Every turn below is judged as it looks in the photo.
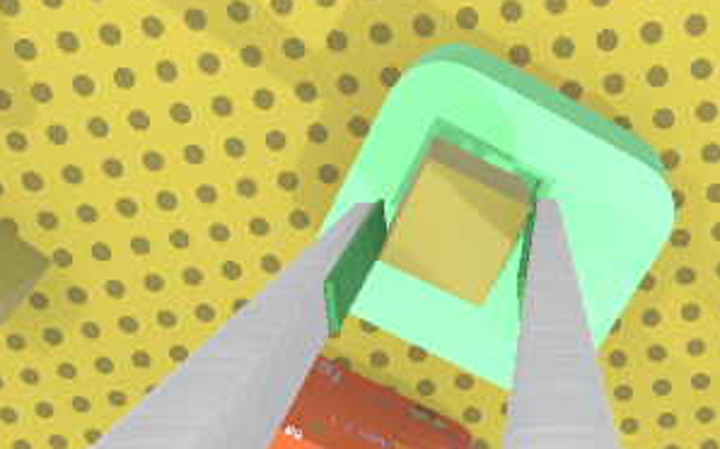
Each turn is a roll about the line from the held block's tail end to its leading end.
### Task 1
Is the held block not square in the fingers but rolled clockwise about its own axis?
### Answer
Yes
